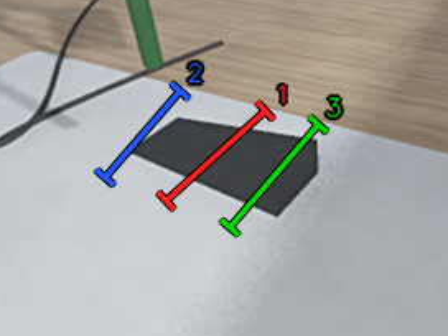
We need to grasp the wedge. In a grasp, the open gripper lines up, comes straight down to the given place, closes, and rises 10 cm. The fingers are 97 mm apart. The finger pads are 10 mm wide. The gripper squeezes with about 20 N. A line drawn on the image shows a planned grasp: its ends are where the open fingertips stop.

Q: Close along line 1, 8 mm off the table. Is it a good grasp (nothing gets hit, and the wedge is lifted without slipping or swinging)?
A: Yes
